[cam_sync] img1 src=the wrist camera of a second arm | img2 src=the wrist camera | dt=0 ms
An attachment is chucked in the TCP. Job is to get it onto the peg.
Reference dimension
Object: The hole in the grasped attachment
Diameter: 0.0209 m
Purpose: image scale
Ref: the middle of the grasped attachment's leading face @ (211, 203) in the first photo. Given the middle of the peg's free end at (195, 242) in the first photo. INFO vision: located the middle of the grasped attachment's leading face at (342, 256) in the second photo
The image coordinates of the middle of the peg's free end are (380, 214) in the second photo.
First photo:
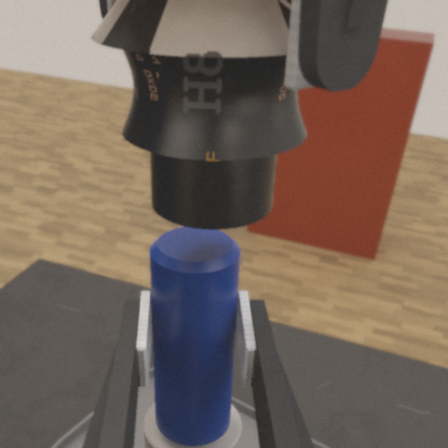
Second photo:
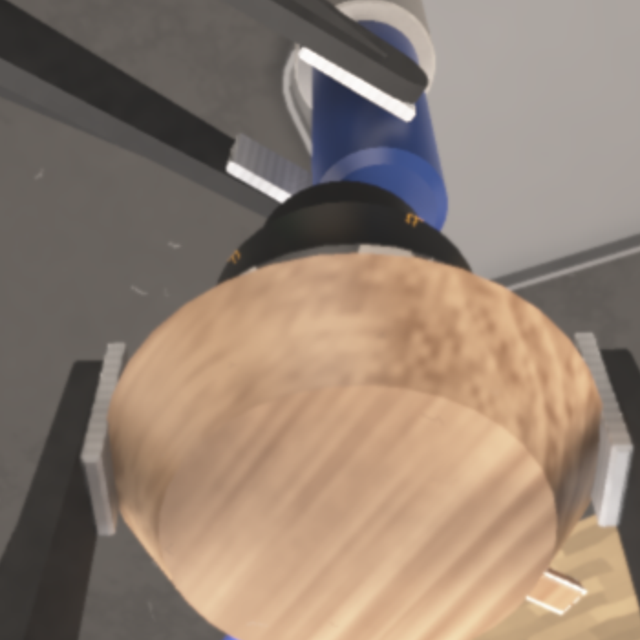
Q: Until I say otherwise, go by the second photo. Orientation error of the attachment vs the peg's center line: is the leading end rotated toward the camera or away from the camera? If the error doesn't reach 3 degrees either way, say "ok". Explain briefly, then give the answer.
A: If it were straight, the attachment would be seen about 32° from end-on
It's seen about 32° from end-on
Its rear end leans 32 - 32 = 0°
=> ok
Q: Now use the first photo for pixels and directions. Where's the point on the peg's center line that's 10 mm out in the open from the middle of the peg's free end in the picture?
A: (195, 201)
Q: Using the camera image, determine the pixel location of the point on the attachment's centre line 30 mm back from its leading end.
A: (216, 47)
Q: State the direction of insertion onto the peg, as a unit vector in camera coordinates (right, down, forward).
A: [0.00, 0.86, 0.51]
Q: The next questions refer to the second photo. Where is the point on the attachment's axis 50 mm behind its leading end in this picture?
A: (355, 511)
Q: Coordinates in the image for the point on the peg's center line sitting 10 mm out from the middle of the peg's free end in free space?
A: (384, 249)
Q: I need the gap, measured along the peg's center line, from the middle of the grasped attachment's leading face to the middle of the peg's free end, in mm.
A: 11.7 mm
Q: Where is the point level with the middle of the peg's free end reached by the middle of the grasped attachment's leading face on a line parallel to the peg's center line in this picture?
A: (340, 214)
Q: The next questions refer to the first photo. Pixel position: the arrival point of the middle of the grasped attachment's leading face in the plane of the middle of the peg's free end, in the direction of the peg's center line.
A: (210, 253)
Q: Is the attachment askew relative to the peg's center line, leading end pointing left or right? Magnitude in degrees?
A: 0 degrees
